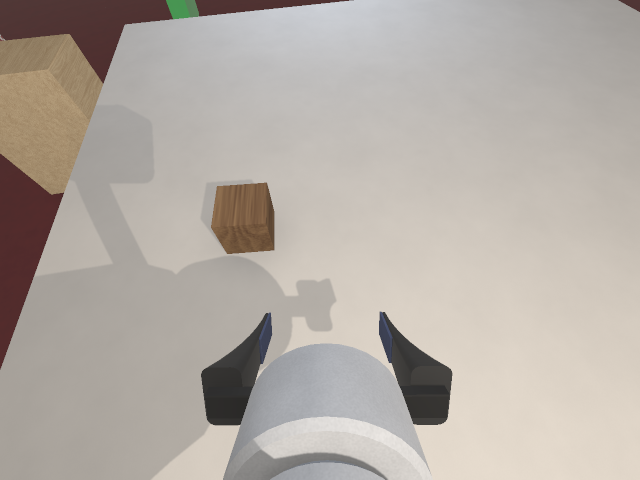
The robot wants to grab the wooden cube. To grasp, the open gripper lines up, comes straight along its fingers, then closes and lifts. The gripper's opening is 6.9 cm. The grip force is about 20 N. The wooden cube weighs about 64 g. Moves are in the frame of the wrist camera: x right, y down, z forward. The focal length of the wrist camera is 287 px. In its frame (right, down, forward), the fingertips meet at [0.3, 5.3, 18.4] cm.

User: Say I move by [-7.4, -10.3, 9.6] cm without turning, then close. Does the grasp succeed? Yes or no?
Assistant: Yes

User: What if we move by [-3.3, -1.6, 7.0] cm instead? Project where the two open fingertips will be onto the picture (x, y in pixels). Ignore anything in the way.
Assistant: [248, 283] and [325, 282]

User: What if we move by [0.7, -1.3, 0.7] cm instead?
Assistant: [284, 300] and [387, 299]

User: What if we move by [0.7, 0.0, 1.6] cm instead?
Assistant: [285, 316] and [384, 315]

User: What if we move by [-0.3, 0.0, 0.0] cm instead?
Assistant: [267, 323] and [374, 322]

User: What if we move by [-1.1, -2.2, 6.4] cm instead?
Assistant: [272, 276] and [351, 275]

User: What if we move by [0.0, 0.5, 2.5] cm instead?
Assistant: [277, 320] and [372, 319]

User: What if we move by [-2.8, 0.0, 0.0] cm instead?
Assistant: [227, 323] and [334, 322]

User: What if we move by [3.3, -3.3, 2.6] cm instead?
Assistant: [322, 268] and [417, 267]
